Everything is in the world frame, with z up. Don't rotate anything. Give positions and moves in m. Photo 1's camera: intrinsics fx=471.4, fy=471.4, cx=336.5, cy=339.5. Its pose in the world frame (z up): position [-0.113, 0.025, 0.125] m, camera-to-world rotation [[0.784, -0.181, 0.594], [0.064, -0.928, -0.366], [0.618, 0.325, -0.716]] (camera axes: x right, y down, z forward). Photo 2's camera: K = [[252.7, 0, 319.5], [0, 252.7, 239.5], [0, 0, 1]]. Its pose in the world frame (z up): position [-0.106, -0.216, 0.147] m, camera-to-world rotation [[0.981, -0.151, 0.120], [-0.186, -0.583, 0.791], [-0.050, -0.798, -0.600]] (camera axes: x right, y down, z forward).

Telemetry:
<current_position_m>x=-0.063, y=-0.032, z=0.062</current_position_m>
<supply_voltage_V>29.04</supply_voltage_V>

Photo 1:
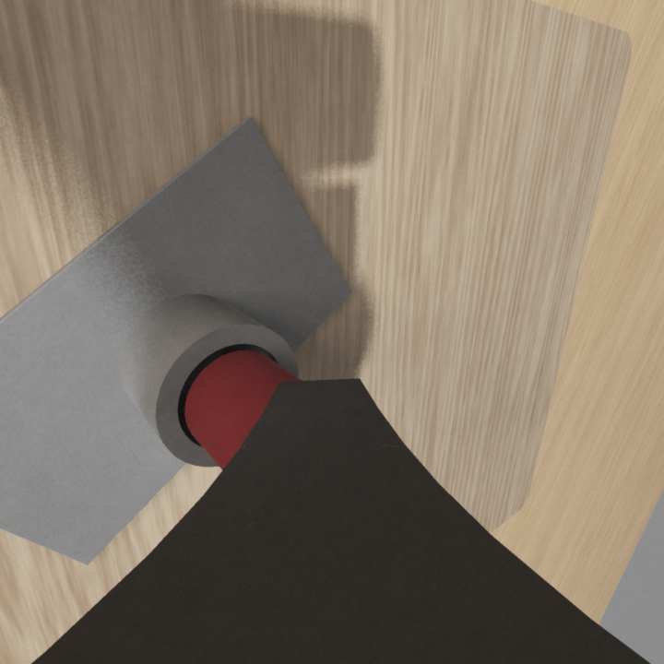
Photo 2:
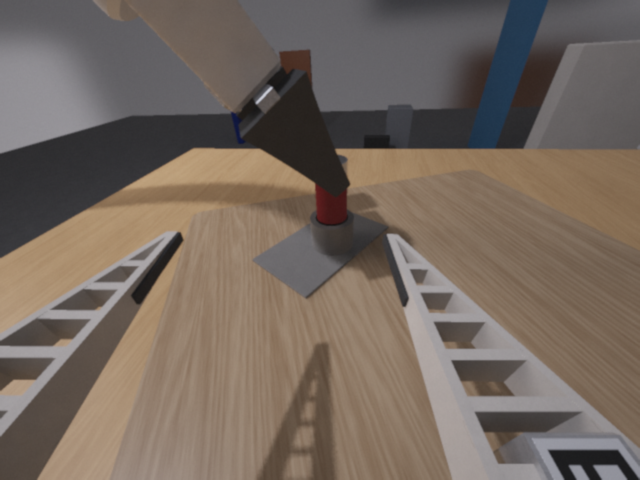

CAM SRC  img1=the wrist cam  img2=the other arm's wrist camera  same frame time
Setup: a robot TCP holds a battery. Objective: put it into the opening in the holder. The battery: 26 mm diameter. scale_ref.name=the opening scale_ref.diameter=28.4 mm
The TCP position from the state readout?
x=-0.063, y=-0.032, z=0.062
